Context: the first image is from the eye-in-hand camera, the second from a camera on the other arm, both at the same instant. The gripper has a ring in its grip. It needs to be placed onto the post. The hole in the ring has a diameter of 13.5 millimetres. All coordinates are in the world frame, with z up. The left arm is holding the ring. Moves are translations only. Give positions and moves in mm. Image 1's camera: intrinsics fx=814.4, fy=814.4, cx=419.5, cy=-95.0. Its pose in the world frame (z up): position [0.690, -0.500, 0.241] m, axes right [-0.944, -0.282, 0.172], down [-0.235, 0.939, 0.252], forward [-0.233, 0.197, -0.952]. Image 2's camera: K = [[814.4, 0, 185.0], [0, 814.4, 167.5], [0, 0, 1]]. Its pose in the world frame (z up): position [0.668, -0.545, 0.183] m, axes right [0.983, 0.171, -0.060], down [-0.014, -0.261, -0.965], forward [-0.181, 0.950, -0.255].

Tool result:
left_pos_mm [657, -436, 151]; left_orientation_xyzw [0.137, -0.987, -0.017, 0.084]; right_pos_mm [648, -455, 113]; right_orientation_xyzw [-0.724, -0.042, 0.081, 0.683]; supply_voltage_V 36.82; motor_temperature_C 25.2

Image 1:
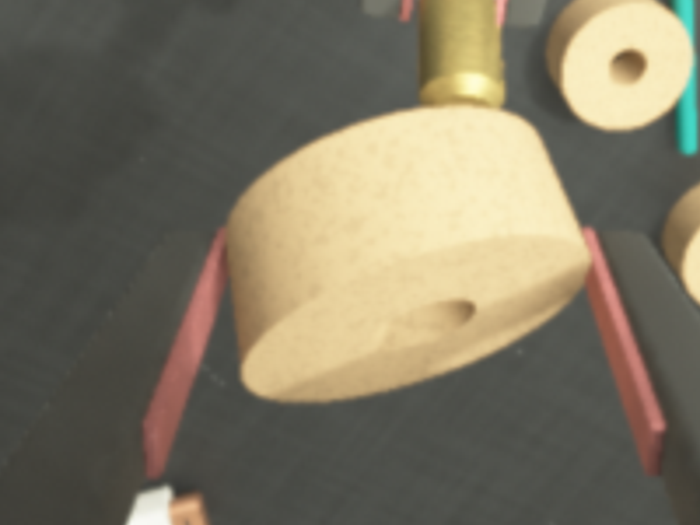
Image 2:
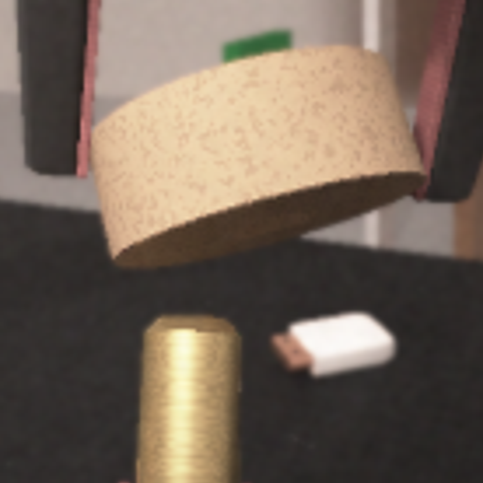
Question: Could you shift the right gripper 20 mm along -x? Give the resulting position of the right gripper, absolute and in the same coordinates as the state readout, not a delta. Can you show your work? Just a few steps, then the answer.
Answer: Now at [648, -455, 113]
Move by [-20, 0, 0]
x: 648 - 20 = 628
y: -455 + 0 = -455
z: 113 + 0 = 113
So: [628, -455, 113]
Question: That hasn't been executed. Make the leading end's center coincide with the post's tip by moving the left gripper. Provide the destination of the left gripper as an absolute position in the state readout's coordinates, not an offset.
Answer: [648, -446, 142]
